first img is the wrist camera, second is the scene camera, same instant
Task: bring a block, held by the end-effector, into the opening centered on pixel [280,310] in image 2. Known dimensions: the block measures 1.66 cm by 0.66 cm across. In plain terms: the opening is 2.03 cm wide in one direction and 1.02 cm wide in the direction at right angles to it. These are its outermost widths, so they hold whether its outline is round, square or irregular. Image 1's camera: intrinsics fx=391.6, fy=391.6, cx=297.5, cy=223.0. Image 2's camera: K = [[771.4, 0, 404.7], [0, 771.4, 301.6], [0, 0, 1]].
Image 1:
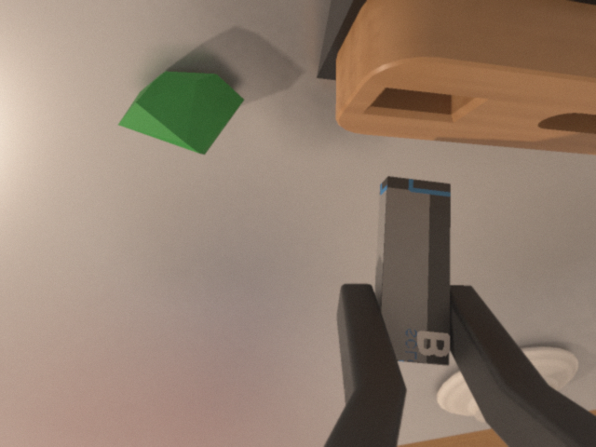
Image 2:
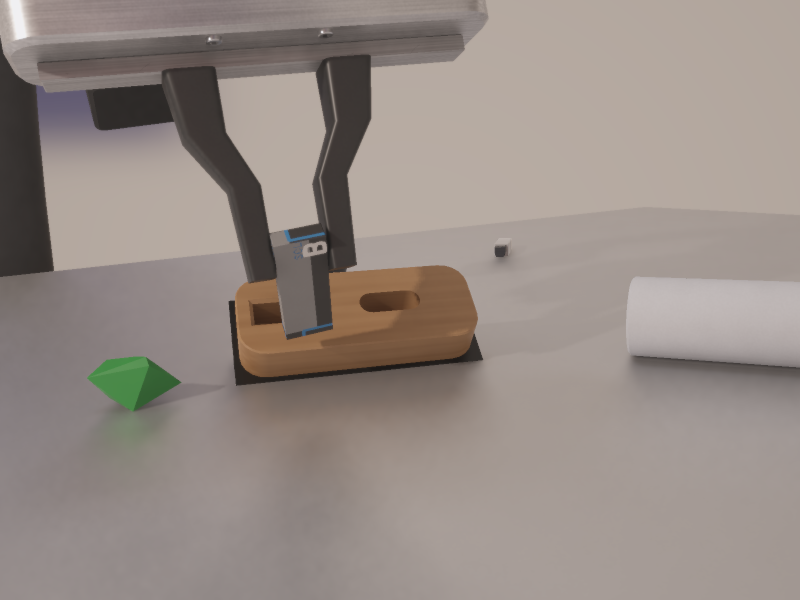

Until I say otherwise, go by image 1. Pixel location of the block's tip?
(414, 183)
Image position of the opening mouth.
(422, 106)
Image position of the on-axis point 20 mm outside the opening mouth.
(425, 196)
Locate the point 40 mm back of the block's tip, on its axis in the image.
(409, 340)
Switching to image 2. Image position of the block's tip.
(307, 328)
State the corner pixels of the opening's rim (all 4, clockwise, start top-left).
(252, 301), (305, 297), (309, 318), (254, 323)
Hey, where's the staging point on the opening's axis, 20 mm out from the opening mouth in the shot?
(280, 275)
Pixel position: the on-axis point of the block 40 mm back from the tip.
(298, 245)
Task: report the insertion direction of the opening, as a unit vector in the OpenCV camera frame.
[-0.13, 0.64, 0.76]
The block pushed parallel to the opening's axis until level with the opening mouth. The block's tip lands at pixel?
(307, 348)
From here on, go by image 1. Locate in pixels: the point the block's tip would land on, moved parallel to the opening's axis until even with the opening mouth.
(413, 139)
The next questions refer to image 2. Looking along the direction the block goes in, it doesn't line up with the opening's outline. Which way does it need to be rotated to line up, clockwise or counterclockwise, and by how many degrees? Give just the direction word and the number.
clockwise 6
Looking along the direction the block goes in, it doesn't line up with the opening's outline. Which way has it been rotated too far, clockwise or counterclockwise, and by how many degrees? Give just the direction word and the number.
counterclockwise 6
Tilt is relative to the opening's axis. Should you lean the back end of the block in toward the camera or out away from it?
toward
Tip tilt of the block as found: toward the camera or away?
As found, the tip is tilted 4° toward the camera.
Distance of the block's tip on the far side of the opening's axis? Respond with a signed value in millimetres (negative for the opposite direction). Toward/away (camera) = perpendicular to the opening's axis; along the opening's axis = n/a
-17.8
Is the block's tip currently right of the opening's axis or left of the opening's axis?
right
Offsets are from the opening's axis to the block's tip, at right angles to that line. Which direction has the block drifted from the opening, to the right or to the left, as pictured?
It has drifted to the right.
